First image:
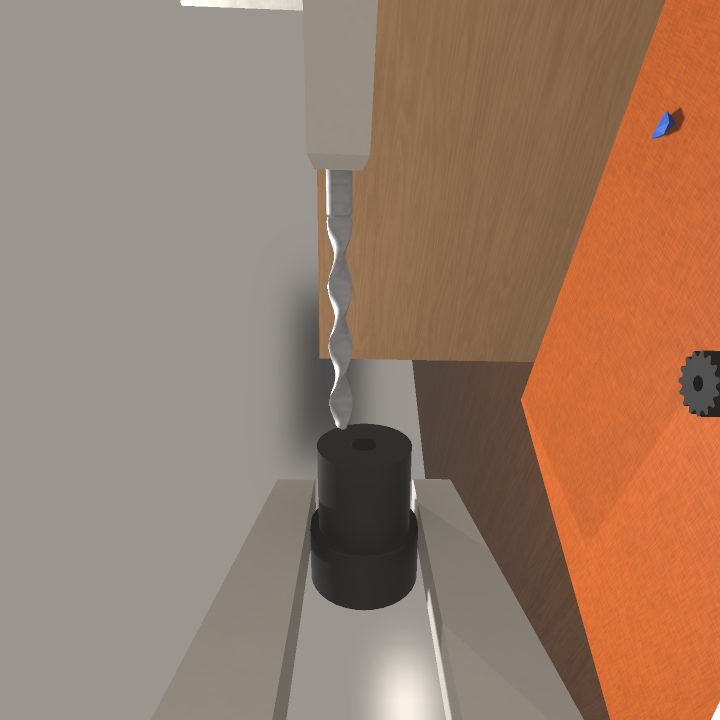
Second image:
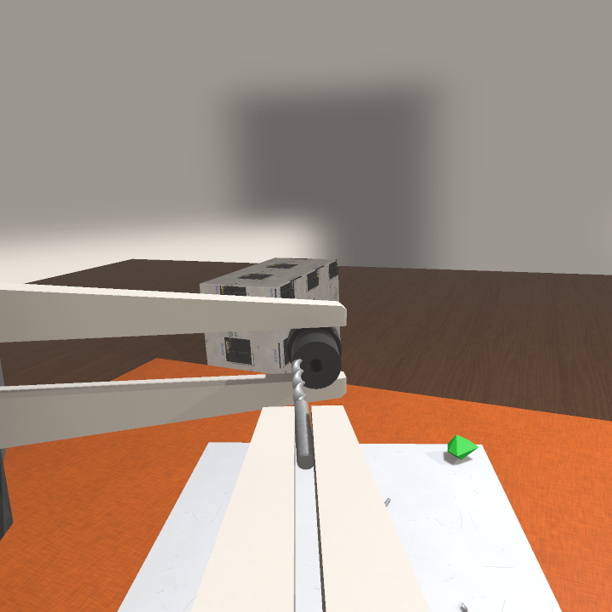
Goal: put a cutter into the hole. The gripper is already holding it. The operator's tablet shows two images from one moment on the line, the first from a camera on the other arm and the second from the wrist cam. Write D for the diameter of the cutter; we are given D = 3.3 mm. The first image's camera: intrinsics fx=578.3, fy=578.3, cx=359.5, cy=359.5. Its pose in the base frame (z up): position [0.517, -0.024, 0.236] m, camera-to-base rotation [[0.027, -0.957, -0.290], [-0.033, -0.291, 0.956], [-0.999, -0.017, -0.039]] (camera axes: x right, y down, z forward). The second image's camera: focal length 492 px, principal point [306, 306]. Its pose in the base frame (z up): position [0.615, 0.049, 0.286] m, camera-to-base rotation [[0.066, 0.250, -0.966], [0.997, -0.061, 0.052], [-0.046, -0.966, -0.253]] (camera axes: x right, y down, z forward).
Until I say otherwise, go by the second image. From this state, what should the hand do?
Move the cutter 6 mm right and 4 mm to the far side. Then slide it straight in.

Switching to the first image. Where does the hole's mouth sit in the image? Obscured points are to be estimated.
[364, 444]

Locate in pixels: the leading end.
[341, 424]

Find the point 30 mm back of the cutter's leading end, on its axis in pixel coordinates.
[339, 209]

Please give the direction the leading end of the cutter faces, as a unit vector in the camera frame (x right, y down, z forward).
[0.00, 0.95, 0.30]

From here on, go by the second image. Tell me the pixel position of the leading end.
[296, 362]

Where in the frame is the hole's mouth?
[316, 365]

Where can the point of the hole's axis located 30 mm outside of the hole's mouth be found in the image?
[321, 408]

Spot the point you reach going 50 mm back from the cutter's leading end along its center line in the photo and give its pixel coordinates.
[305, 453]

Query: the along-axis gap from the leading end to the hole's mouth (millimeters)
6 mm

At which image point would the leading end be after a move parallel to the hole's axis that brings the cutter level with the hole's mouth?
[296, 355]

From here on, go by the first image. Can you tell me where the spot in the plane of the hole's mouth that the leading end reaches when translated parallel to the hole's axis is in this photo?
[341, 462]

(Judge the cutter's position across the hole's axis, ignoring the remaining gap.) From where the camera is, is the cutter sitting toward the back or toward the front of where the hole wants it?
front

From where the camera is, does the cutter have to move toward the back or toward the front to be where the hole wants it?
back
